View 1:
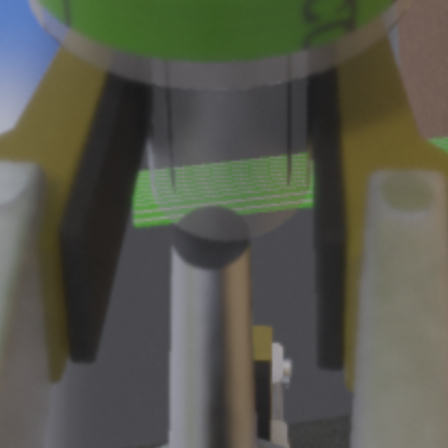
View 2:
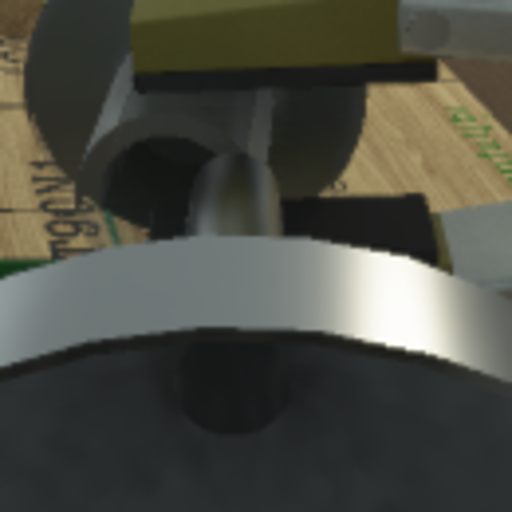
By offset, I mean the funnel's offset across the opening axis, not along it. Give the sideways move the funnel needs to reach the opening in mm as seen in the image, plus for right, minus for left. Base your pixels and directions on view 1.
+3 mm
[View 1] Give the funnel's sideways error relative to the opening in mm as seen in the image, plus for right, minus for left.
-3 mm
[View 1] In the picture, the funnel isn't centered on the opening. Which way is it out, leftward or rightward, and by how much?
Leftward, 3 mm
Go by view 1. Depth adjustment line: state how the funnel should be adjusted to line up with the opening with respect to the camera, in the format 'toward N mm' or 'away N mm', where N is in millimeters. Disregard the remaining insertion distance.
away 7 mm
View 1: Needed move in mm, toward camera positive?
-7 mm
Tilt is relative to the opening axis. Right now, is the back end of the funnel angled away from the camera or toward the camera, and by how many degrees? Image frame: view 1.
Toward the camera, 4 degrees
